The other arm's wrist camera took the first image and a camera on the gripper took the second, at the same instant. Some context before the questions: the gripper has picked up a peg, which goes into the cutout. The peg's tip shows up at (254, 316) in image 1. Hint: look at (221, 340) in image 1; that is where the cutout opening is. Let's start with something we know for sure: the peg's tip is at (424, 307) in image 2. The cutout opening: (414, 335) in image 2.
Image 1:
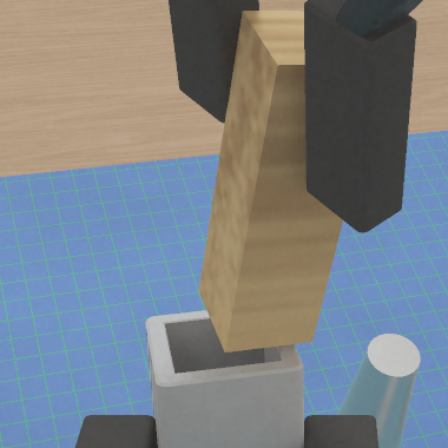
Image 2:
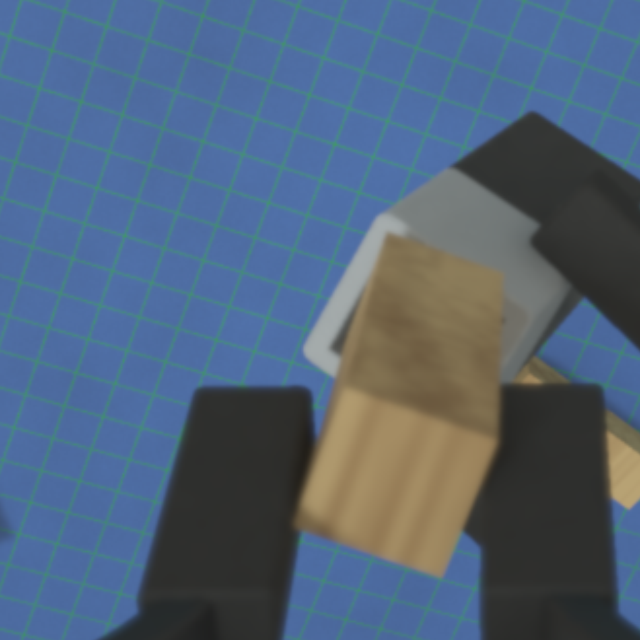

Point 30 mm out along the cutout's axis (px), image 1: (210, 138)
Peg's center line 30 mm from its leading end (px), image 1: (291, 136)
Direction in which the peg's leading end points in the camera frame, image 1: [-0.18, 0.76, 0.62]
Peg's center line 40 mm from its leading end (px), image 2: (397, 465)
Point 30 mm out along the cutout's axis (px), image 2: (299, 440)
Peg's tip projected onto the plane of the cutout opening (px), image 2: (434, 298)
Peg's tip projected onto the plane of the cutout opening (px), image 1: (255, 335)

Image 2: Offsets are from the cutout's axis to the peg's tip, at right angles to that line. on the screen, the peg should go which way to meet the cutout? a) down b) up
a

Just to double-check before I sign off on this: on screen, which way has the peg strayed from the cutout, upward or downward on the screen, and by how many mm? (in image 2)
Upward, 4.4 mm

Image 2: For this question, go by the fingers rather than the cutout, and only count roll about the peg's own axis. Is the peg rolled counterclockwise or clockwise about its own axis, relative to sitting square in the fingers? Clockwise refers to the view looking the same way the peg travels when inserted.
Clockwise

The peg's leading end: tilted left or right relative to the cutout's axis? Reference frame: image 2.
Left

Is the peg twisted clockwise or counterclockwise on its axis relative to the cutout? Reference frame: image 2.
Counterclockwise

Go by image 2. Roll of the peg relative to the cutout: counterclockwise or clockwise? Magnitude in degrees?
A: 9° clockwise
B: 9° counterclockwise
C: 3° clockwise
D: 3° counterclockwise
B

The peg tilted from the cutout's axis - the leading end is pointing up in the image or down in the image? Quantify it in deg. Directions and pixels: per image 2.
Up, 1°
